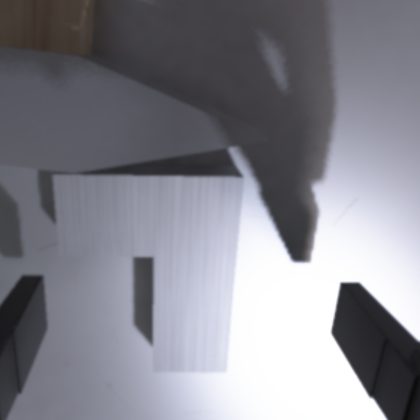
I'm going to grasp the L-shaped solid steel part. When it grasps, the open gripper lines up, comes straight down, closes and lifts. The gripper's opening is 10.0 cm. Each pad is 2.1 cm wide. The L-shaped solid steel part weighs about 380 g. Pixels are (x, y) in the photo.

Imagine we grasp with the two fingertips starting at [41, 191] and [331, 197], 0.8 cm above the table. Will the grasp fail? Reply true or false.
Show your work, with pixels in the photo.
Way in: clear.
The fingers overlap it by 0.7 cm from their tips.
Width at the pads: 6.3 cm
Once gripped, the pads press on it head-on.
Weight: about 380 g
Center of mass: [168, 255], 2.6 cm horizontally from the middle of where it's gripped
The pads can hold that.
Answer: false
